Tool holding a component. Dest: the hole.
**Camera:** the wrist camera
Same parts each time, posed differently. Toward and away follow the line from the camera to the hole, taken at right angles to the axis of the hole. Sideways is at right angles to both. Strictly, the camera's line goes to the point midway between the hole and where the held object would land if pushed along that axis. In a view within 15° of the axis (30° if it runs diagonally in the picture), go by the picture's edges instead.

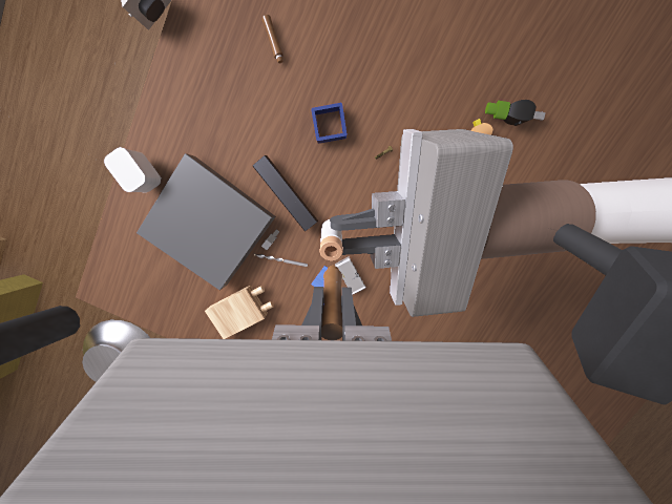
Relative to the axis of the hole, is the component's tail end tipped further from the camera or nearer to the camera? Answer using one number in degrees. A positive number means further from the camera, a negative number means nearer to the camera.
0
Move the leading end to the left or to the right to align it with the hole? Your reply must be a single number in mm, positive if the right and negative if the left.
-1.3
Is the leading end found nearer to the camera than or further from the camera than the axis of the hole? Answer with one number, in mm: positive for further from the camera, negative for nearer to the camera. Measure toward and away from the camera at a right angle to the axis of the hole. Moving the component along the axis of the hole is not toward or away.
+5.5
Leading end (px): [333, 269]

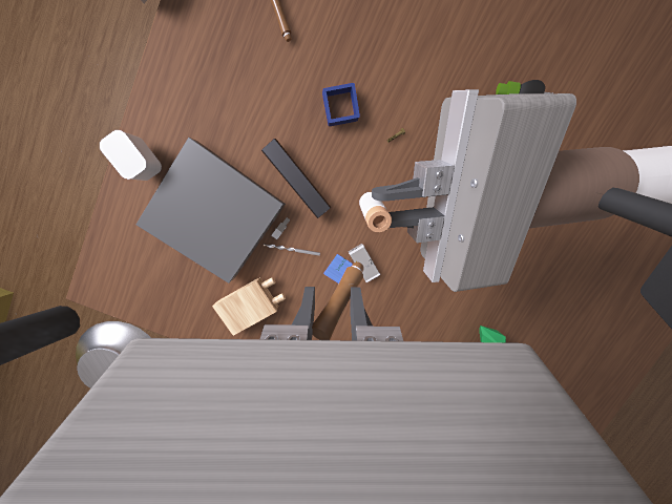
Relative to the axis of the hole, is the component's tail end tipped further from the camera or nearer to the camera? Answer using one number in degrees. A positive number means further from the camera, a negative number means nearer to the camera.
+1
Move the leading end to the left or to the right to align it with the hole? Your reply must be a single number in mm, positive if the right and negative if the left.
+18.9
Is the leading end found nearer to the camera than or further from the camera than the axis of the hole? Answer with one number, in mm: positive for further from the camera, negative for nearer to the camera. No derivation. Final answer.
+14.6
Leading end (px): [358, 265]

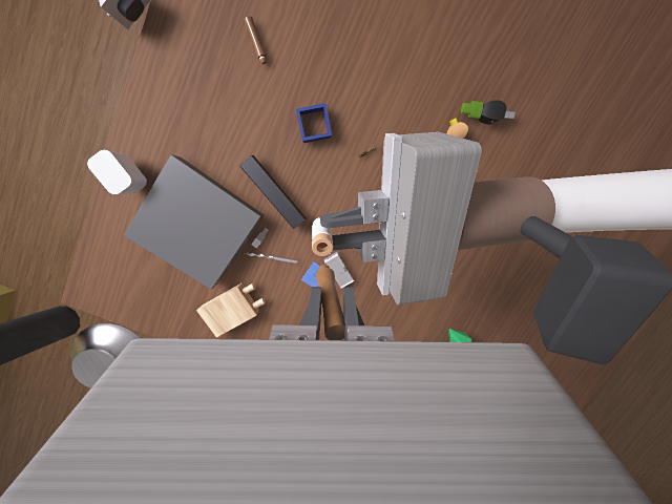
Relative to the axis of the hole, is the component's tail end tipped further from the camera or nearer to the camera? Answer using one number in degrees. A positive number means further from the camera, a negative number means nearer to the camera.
+2
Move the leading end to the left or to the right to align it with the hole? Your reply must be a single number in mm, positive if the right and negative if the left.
-0.3
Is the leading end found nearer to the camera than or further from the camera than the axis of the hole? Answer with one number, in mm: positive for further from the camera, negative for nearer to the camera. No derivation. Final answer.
+0.1
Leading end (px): [323, 268]

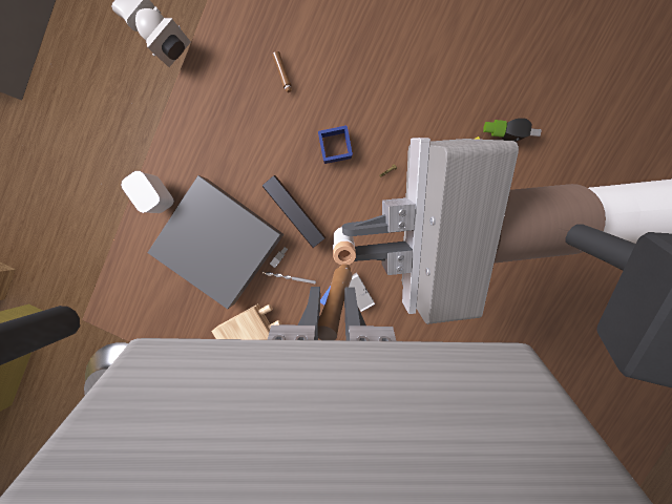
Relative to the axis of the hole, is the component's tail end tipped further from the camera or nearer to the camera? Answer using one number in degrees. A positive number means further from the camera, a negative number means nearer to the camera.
+9
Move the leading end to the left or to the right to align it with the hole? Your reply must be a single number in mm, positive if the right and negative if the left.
+0.2
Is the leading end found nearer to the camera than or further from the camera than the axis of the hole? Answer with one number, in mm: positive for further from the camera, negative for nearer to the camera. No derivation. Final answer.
+2.3
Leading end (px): [345, 267]

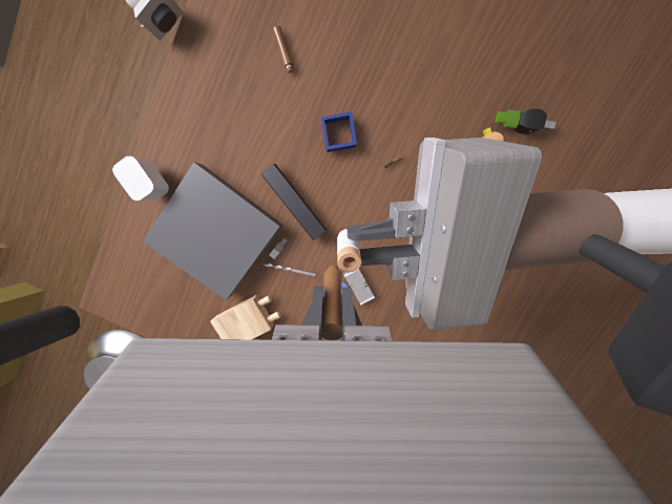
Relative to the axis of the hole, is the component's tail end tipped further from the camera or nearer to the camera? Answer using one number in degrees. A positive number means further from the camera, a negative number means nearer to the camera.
+2
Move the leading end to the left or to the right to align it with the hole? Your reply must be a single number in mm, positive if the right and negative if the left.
+9.5
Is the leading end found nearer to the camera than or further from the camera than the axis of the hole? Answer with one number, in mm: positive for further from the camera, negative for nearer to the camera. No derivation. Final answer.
+2.6
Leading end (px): [333, 269]

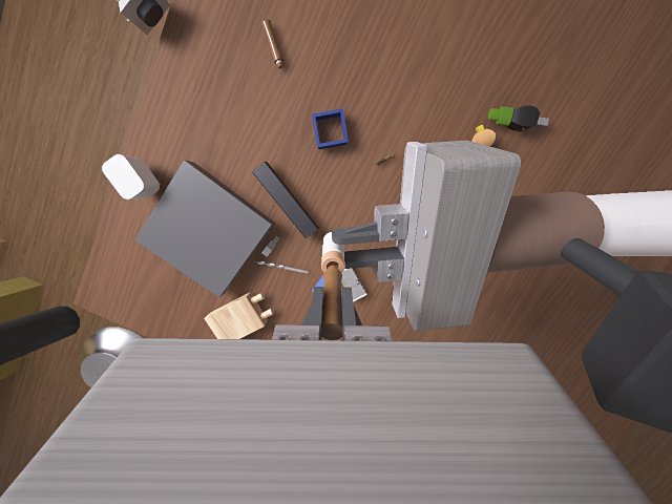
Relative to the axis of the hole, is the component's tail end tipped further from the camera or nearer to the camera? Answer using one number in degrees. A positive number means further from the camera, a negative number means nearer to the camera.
0
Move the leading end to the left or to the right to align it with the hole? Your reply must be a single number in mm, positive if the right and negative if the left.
0.0
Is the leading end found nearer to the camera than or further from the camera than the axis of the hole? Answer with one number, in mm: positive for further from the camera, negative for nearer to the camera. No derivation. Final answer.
0.0
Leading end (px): [333, 269]

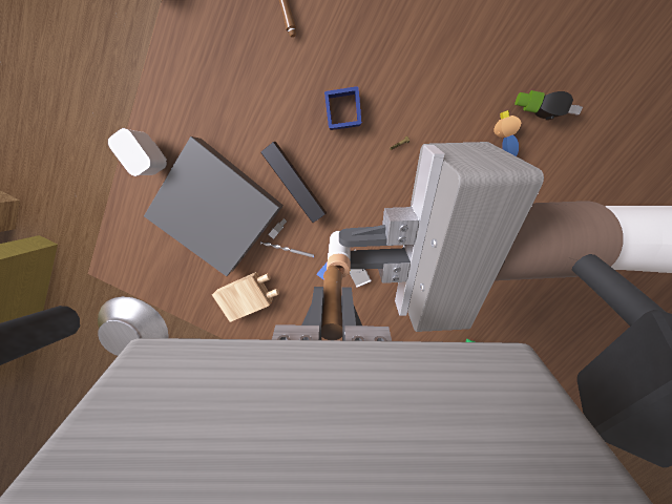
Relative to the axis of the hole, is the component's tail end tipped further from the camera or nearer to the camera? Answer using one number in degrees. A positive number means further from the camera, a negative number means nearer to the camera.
-7
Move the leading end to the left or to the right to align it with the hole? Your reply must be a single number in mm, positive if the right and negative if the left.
+3.0
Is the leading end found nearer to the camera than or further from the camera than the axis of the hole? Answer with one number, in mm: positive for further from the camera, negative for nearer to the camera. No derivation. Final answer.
-1.7
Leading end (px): [333, 269]

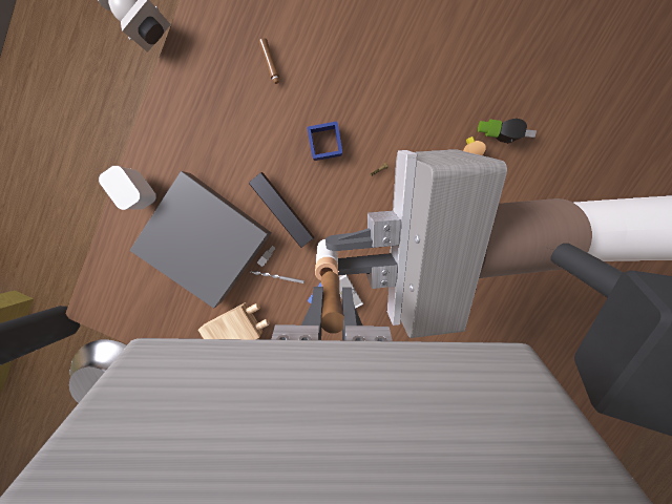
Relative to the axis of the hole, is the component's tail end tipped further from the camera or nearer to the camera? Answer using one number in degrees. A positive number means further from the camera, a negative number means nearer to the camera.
-9
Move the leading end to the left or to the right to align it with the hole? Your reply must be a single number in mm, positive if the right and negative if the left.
-2.0
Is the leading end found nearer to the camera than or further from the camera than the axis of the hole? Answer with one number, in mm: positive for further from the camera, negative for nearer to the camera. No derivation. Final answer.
+0.8
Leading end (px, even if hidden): [329, 275]
